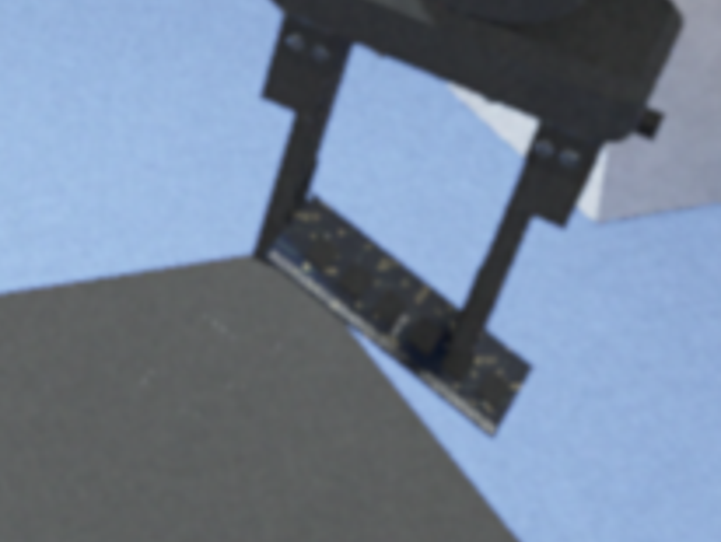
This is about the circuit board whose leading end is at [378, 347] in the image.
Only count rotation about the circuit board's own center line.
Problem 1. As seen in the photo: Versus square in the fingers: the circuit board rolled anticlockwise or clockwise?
Clockwise
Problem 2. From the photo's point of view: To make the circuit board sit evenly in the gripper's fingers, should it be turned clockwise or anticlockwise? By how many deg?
17° anticlockwise
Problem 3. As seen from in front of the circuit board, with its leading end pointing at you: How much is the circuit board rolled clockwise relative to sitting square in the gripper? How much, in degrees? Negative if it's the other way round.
+17
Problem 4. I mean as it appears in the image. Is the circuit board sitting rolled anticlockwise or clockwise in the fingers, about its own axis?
Clockwise
